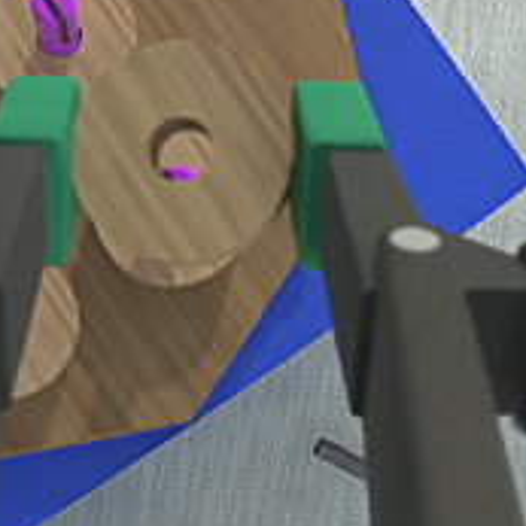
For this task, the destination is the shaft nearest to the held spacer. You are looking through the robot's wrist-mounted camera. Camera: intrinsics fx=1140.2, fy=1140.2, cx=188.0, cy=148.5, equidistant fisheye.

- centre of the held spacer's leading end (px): [188, 161]
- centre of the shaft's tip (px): [177, 188]
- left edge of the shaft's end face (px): [160, 188]
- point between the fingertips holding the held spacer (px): [185, 139]
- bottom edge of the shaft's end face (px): [177, 206]
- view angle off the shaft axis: 9 deg
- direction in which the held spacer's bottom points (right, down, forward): [0.10, 0.17, 0.98]
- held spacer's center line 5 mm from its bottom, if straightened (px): [190, 154]
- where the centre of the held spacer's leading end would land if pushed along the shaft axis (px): [178, 192]
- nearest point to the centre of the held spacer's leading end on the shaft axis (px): [188, 155]

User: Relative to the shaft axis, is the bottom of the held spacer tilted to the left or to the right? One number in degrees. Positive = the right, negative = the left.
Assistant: 9

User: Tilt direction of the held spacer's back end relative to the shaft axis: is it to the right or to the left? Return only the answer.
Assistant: left

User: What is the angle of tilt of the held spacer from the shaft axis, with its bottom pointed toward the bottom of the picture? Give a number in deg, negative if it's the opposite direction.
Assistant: -1
